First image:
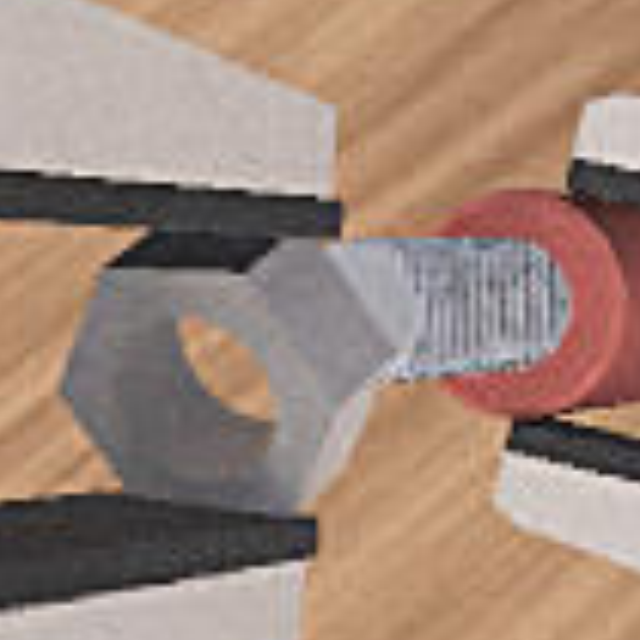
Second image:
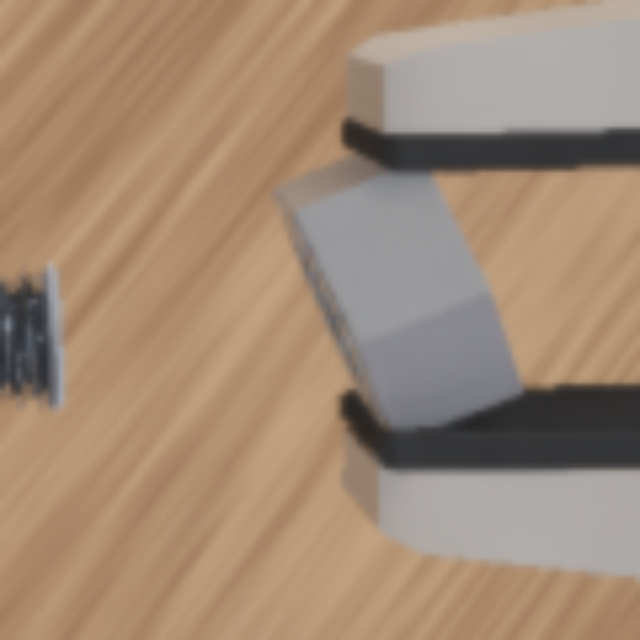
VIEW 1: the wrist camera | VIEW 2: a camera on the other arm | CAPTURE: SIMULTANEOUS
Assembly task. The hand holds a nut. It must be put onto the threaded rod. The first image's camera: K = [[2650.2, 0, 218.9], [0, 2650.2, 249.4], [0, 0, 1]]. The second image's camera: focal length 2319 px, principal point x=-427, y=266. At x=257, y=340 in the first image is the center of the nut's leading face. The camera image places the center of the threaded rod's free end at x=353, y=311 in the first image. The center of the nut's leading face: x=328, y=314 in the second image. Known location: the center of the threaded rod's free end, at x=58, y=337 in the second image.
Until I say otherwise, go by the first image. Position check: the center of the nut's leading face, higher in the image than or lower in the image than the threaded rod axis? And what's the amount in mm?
1 mm lower
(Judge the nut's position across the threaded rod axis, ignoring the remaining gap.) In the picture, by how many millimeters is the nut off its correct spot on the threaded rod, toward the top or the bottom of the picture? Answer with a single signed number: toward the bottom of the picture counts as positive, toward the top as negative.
+1 mm
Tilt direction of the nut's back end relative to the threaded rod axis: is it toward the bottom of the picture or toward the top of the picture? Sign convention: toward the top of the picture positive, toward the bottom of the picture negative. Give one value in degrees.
-22
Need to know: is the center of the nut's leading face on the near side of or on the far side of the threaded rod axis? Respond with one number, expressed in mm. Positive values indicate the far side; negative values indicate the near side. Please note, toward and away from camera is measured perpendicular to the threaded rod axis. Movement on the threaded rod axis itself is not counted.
-1
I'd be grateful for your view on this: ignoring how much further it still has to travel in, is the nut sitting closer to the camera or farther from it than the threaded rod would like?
closer
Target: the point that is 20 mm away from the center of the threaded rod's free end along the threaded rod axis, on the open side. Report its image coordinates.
x=165, y=320
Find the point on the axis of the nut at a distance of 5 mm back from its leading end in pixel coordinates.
x=211, y=383
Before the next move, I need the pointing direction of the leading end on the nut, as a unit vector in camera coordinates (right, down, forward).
[0.45, -0.37, 0.82]
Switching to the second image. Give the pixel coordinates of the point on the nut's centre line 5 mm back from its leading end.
x=423, y=275
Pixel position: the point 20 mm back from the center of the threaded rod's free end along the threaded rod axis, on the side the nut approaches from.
x=455, y=324
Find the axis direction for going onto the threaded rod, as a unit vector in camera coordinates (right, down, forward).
[-0.99, 0.04, 0.15]
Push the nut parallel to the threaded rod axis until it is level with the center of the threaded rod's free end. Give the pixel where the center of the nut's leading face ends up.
x=59, y=323
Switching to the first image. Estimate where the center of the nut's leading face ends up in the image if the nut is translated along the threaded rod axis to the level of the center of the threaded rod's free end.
x=377, y=333
